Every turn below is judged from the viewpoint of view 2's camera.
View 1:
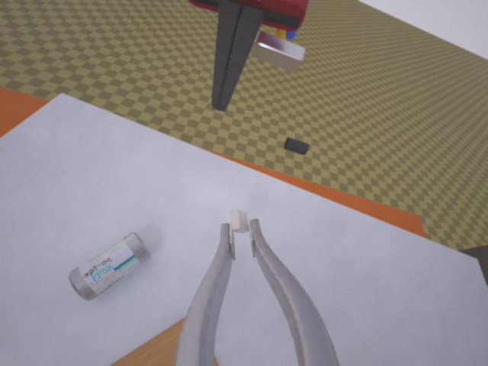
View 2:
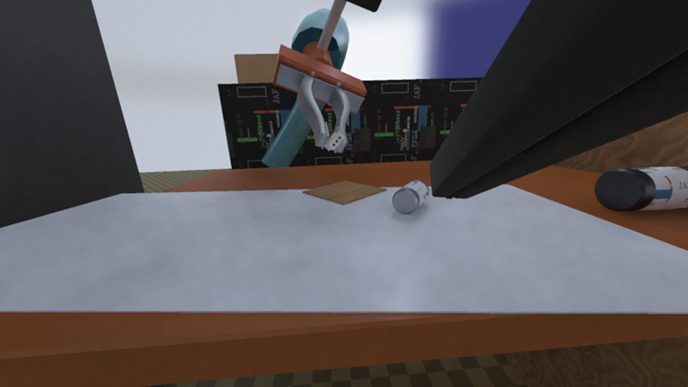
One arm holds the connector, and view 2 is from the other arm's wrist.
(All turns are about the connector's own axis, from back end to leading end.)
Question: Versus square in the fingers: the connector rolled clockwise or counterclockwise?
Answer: clockwise
